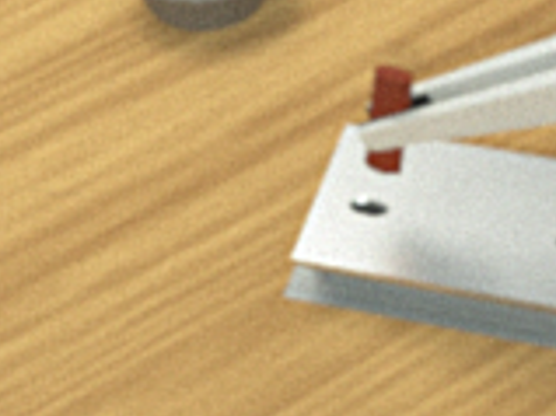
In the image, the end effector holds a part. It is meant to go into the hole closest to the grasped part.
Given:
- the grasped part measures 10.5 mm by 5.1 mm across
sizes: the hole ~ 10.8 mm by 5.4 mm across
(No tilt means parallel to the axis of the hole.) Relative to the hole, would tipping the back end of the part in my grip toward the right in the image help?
No
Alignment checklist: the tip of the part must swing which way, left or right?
right
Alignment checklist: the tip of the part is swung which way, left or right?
left
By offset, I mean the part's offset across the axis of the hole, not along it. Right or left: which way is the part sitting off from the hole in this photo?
right
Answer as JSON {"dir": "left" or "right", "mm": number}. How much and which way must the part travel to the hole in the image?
{"dir": "left", "mm": 5}
